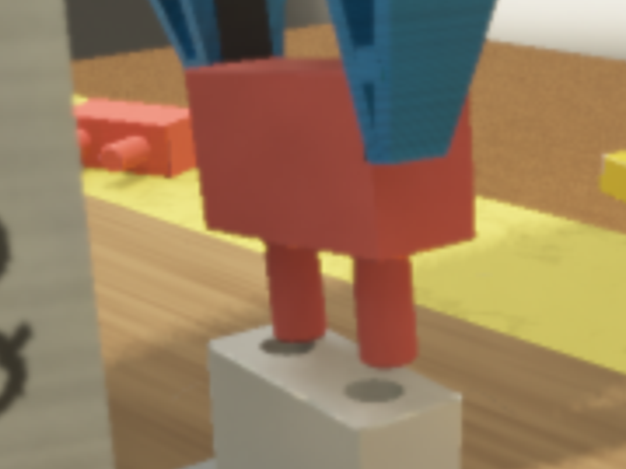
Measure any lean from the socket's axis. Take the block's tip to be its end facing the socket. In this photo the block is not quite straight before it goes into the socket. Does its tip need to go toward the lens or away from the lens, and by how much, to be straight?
Away from the lens, 6°

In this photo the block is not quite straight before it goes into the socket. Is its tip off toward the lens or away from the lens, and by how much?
Toward the lens, 6°

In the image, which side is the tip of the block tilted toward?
Right

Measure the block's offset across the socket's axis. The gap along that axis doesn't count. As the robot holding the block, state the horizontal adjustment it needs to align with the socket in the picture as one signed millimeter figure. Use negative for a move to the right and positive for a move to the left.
+1.9 mm

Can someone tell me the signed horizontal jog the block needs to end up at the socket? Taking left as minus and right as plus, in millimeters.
-1.9 mm
